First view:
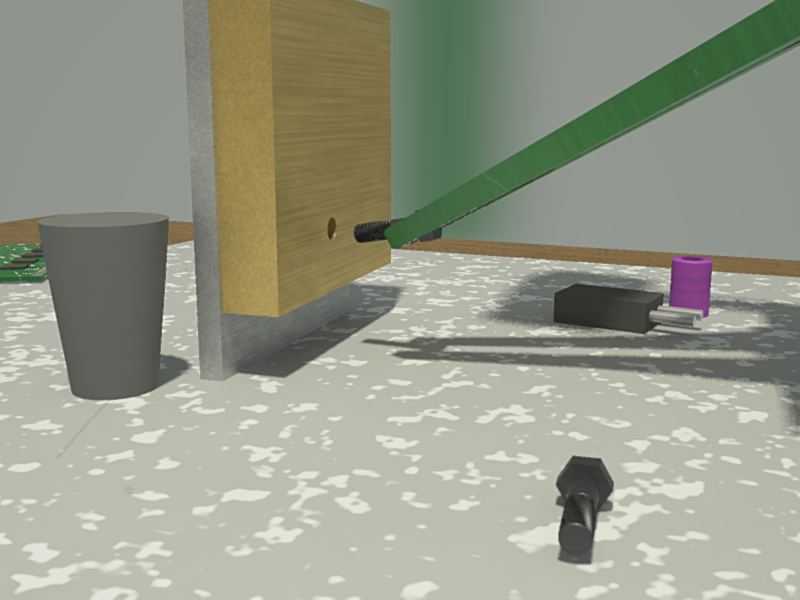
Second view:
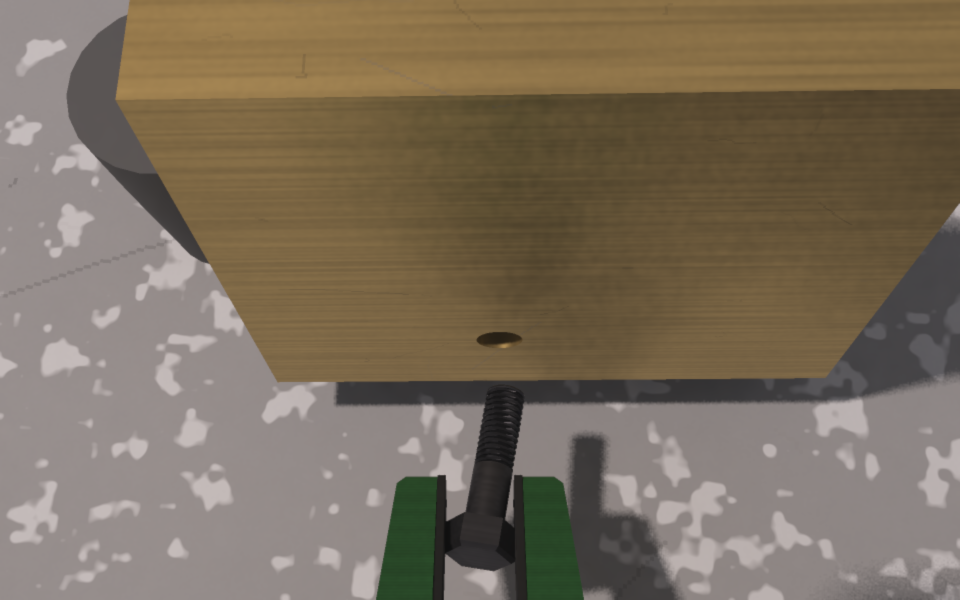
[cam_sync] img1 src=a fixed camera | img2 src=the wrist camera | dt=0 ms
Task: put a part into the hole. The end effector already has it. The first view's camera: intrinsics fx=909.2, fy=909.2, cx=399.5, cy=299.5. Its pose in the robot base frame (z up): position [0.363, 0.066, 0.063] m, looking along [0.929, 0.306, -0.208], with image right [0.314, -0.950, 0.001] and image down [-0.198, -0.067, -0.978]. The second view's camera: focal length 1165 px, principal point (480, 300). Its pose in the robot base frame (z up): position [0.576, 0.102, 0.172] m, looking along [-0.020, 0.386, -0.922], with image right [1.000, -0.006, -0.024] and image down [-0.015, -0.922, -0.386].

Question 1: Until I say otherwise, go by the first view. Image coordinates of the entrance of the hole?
(331, 228)

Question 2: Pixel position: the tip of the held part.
(358, 233)

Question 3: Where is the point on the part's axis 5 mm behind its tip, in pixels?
(375, 231)

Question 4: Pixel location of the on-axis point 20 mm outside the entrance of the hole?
(406, 232)

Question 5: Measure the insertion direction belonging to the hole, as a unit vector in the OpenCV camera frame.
[-0.95, -0.07, 0.31]

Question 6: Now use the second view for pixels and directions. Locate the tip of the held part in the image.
(506, 393)

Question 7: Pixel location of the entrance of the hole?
(499, 340)

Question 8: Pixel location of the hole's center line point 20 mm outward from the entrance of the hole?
(500, 493)

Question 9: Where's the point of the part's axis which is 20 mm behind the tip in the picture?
(480, 541)

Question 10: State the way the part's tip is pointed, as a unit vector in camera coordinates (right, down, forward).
[0.16, -0.83, 0.54]

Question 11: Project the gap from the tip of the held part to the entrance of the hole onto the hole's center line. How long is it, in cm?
0.69 cm

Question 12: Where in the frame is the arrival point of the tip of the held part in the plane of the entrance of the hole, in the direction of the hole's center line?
(505, 342)

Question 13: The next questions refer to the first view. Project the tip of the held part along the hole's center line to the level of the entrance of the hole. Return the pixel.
(333, 232)

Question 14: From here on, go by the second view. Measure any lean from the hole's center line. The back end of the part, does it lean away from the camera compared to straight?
No

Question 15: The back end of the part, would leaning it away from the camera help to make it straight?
Yes

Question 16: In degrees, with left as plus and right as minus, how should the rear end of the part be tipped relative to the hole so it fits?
-9°

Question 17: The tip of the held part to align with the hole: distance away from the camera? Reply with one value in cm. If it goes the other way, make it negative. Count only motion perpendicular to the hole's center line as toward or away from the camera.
-0.10

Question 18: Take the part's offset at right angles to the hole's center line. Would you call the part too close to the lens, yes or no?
No

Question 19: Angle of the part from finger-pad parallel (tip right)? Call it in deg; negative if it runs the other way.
9
